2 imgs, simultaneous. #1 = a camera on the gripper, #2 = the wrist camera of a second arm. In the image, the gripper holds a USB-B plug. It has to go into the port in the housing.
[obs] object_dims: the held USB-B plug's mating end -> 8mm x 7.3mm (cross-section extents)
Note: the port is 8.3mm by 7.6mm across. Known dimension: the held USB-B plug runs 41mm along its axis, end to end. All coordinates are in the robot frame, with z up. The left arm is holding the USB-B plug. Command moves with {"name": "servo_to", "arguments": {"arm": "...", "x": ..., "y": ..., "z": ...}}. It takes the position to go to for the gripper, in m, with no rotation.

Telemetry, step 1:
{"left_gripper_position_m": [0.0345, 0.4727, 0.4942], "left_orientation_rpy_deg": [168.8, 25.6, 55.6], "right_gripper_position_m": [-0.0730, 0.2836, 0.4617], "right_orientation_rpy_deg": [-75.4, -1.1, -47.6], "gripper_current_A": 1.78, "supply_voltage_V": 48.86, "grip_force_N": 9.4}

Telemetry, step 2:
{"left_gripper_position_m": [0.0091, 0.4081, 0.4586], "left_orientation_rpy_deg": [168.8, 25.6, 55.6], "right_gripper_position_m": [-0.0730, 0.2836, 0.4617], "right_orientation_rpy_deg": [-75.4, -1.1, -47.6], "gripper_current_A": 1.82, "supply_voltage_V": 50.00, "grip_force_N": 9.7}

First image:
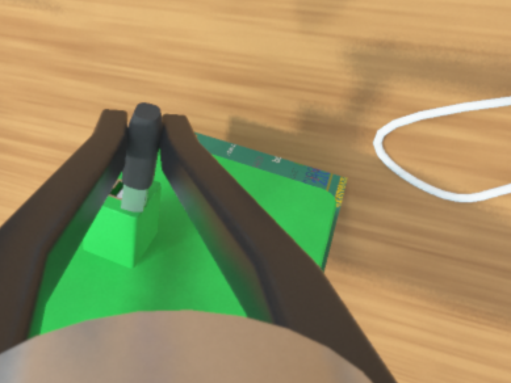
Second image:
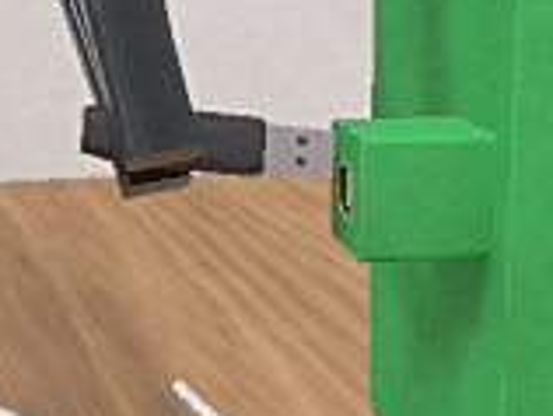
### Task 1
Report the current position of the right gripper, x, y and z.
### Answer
[-0.0730, 0.2836, 0.4617]
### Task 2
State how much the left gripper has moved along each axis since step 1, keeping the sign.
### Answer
[-0.0254, -0.0646, -0.0356]
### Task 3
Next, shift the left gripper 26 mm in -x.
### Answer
{"name": "servo_to", "arguments": {"arm": "left", "x": -0.0169, "y": 0.4081, "z": 0.4586}}
